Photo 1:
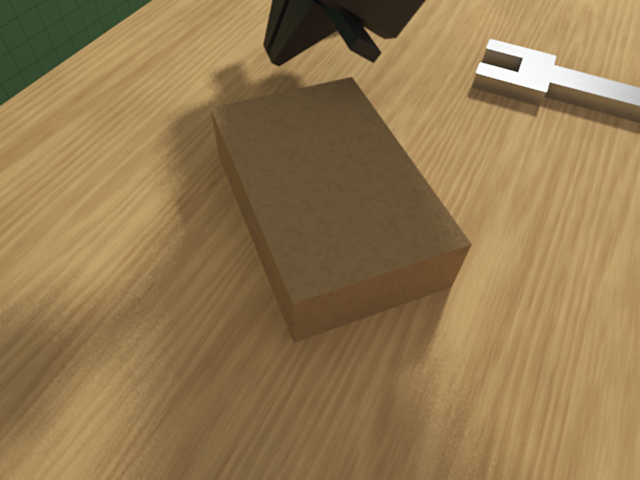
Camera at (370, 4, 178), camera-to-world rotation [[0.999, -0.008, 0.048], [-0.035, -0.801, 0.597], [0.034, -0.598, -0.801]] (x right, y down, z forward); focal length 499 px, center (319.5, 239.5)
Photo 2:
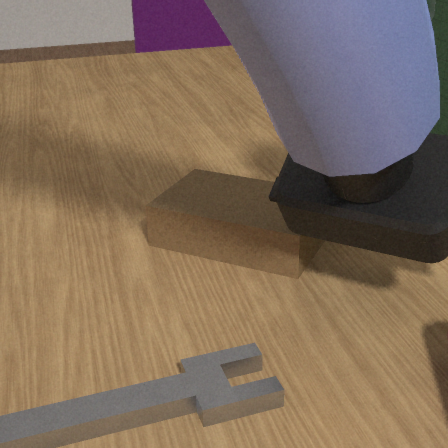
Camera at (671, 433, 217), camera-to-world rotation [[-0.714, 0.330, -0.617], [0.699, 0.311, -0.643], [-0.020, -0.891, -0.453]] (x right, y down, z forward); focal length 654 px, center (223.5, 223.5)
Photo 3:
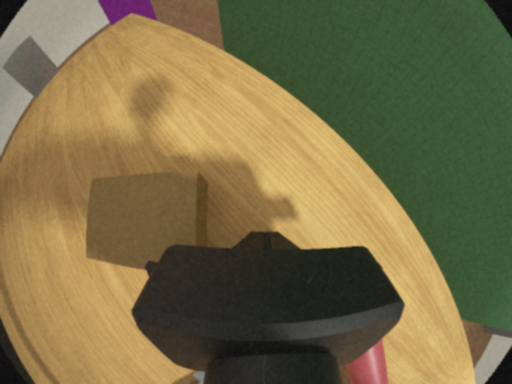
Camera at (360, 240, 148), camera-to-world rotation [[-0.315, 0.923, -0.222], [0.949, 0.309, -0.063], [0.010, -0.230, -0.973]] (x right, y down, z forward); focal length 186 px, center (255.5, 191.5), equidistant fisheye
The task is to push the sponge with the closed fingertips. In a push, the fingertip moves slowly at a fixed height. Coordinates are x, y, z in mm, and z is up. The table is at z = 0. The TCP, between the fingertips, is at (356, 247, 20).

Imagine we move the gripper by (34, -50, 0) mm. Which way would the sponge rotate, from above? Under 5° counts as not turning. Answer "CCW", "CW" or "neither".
CW

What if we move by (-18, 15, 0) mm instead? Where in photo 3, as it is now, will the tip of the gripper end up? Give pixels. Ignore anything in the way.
(292, 216)

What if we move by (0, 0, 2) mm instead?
(264, 233)
